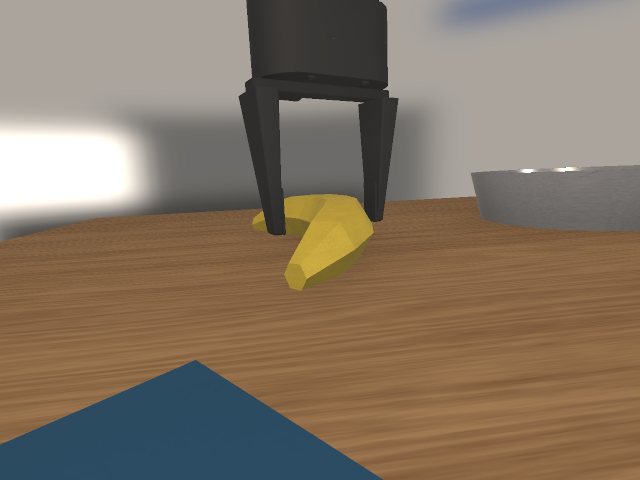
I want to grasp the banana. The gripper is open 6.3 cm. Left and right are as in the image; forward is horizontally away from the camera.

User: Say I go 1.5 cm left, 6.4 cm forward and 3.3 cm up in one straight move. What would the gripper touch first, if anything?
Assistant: Nothing
